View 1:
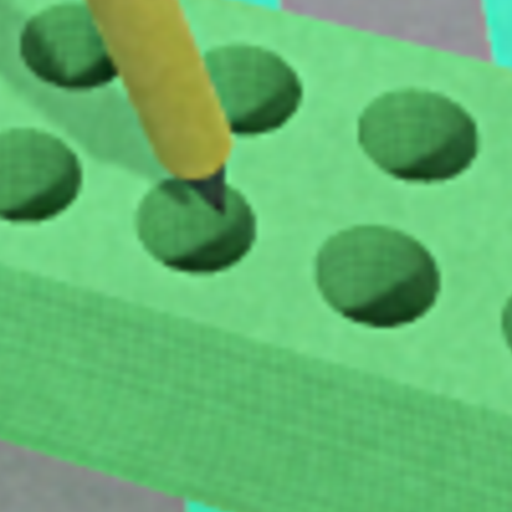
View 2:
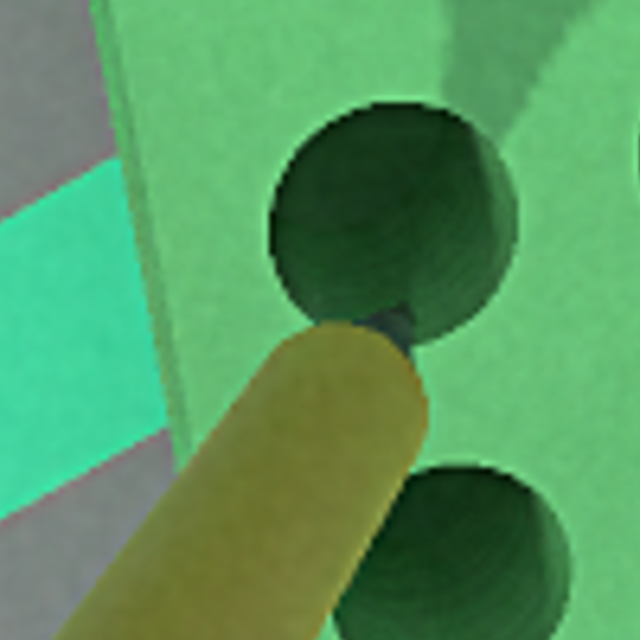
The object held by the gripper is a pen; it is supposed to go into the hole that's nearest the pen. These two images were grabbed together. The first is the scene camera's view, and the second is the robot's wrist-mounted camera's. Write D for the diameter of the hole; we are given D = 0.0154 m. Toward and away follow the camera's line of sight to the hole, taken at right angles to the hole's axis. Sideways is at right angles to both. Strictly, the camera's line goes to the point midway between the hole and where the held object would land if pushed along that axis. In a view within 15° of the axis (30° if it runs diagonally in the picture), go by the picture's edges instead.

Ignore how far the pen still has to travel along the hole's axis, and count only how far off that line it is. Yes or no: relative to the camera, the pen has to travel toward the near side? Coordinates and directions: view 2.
Yes

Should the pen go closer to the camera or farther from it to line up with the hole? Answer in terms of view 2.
Closer

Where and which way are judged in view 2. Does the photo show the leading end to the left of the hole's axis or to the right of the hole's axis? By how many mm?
2 mm left

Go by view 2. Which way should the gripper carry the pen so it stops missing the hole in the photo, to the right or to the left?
It should carry it to the right.

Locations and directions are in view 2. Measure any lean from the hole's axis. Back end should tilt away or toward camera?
away

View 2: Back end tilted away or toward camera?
toward

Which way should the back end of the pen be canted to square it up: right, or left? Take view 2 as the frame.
It should be canted right.

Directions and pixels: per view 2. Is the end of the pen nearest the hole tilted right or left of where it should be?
right
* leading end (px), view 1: [221, 210]
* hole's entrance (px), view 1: [195, 223]
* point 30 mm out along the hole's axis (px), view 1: [192, 73]
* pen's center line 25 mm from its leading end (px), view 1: [187, 131]
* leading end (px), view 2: [403, 311]
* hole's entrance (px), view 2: [394, 226]
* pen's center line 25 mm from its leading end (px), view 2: [328, 427]
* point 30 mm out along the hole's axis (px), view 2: [477, 370]
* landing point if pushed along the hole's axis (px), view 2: [389, 286]
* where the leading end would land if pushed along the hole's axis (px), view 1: [221, 236]

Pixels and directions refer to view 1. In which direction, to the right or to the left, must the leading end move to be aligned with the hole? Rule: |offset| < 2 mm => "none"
left

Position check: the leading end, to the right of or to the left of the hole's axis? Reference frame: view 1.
right

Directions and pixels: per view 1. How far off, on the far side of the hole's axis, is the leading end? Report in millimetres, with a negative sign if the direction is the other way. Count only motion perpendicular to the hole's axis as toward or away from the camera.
-2

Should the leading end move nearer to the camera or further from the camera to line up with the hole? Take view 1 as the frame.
further
